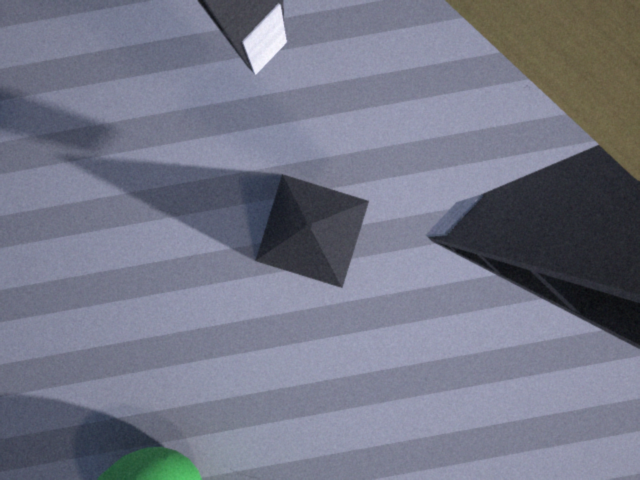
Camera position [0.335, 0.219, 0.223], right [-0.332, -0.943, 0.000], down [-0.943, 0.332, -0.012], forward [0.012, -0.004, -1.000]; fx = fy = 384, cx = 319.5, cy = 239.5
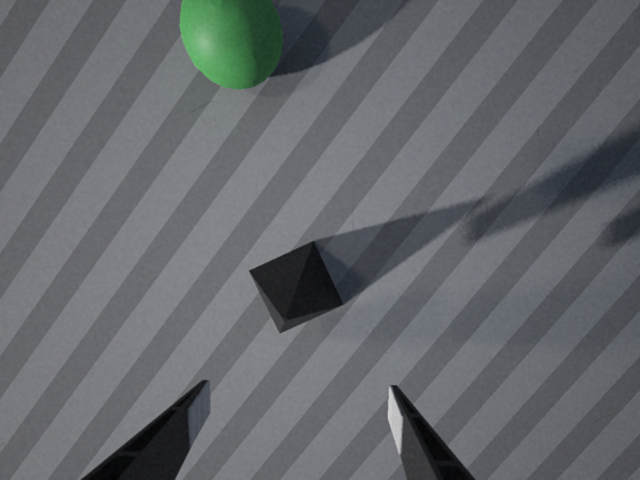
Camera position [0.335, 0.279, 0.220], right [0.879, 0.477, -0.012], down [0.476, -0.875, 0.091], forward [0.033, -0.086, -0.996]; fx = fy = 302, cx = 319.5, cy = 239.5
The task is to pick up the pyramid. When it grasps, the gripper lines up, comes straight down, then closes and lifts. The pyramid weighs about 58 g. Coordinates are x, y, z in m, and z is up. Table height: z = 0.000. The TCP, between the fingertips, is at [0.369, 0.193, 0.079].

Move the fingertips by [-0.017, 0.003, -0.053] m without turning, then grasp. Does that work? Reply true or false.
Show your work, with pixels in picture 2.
Open fingertips: [219, 333] and [351, 336]
Their height above the table: 0.026 m
Way in: clear.
The fingers overlap it by 0.010 m from their tips.
They meet a corner or a slope.
That's too steep for friction to hold.
Answer: false

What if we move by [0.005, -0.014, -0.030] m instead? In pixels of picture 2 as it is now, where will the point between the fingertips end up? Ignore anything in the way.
[299, 391]

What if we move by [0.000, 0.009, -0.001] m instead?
[308, 382]

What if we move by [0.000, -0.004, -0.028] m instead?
[300, 374]

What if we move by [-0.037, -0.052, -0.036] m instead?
[212, 404]

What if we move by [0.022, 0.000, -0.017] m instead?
[337, 398]

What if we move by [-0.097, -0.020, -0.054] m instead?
[163, 307]

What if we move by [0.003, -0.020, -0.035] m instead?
[293, 393]

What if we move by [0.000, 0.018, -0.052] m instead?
[318, 328]
